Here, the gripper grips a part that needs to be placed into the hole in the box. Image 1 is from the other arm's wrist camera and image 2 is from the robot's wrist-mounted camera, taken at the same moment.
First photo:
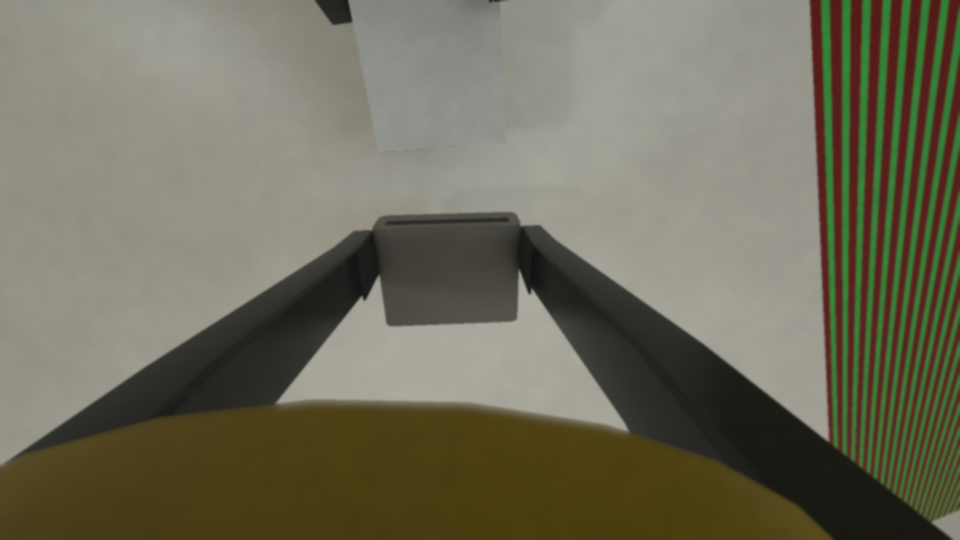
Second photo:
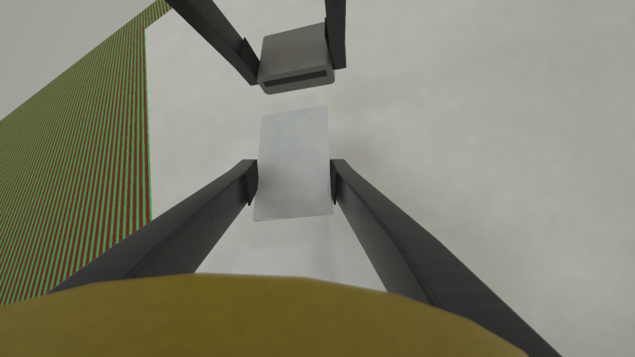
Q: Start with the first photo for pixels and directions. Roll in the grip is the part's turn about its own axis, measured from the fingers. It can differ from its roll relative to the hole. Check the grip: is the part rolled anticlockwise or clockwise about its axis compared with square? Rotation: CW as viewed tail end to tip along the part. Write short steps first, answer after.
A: Across its tip, its midline runs from (379, 151) to (505, 141)
Square in the fingers, that would run from (385, 148) to (504, 144)
So it's rolled about 16° anticlockwise
=> anticlockwise
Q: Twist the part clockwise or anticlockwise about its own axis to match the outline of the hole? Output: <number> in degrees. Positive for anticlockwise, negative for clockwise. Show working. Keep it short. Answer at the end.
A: Across its tip, its midline runs from (379, 151) to (505, 141)
Matched to the hole, that would run from (379, 152) to (505, 141)
So it's rolled about 2° clockwise
=> 2
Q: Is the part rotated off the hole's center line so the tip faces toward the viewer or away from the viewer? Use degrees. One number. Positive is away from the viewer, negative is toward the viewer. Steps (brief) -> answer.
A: If it were straight, the part would be seen about 84° from end-on
It's seen about 82° from end-on
Its tail end leans 84 - 82 = 2° toward the viewer, so its tip points away from the viewer
=> 2
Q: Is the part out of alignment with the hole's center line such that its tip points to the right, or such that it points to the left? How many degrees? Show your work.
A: Tip at (442, 146)
30 mm back along its center line: (431, 54)
If it were straight, that would be at (437, 54)
The difference has a component of 5.9 px to the left
At about 2.98 px/mm, that's 5.9 / 2.98 = 2.0 mm
Its tail end leans asin(2.0 / 30) = 4° that way, so its tip points to the right
=> right, 4°
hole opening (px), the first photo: (448, 221)
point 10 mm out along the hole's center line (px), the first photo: (446, 196)
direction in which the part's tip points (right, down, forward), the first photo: [0.08, 0.89, 0.45]
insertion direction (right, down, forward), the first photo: [0.01, 0.91, 0.41]
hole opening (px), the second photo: (294, 79)
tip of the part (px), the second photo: (294, 111)
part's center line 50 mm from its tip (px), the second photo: (292, 175)
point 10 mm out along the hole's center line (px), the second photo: (293, 89)
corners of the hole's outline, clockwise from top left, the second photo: (262, 82), (325, 69), (327, 75), (266, 87)
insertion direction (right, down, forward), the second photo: [0.02, -0.93, 0.38]
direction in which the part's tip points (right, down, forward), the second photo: [-0.03, -0.90, 0.43]
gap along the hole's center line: 28.3 mm
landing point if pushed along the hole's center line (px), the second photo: (296, 80)
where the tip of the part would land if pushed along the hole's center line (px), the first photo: (446, 219)
